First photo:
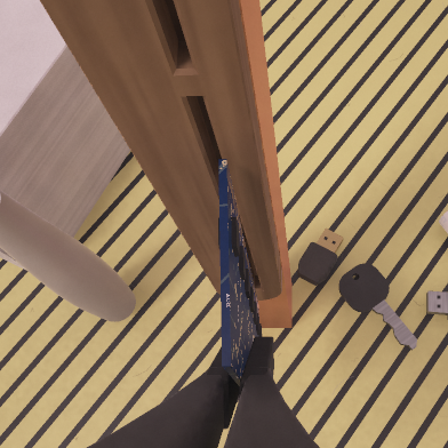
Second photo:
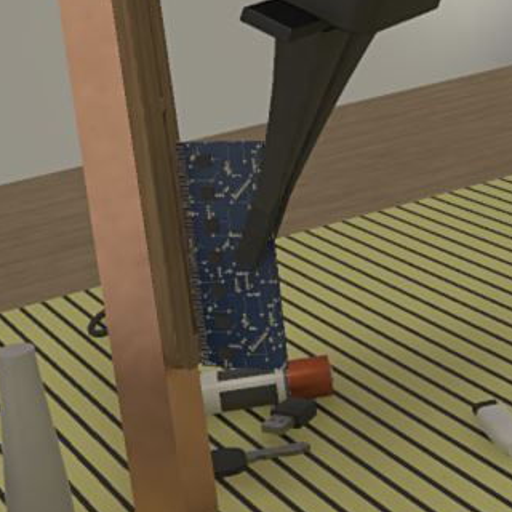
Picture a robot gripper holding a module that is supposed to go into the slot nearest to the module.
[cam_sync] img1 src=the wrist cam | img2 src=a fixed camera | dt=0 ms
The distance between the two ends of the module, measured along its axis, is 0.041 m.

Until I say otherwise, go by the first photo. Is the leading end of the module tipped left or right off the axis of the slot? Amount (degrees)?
left, 3°

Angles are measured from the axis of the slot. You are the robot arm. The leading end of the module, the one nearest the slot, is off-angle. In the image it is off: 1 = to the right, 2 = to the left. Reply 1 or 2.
2

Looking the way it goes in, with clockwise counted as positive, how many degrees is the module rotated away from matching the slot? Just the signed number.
+2

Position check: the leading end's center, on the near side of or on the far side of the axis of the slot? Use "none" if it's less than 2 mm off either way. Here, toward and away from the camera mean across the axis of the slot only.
far side

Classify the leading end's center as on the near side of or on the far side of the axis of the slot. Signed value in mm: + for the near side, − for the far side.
-13.2

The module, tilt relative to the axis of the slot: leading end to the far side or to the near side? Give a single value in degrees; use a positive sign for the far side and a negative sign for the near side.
0
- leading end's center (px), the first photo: (245, 257)
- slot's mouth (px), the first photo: (238, 231)
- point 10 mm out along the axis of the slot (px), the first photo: (237, 265)
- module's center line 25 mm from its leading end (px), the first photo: (248, 338)
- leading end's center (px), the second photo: (189, 254)
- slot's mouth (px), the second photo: (180, 224)
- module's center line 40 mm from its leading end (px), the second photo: (273, 256)
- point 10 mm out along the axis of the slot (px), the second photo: (200, 225)
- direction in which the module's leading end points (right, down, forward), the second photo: [-0.91, 0.05, 0.42]
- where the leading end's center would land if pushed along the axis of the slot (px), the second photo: (185, 254)
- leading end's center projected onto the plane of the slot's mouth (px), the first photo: (245, 251)
